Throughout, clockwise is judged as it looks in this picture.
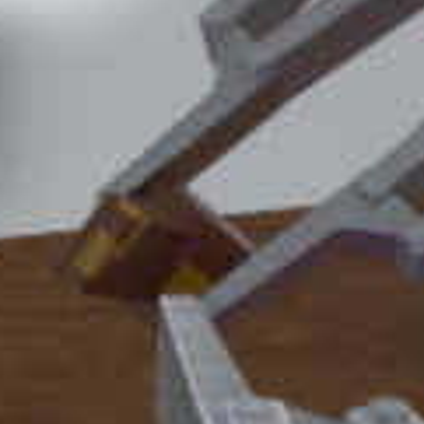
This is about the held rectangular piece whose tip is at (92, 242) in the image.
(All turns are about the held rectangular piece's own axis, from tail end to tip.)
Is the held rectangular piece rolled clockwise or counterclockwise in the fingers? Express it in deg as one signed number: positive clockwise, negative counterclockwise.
-8.3
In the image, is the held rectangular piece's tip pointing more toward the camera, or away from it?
toward
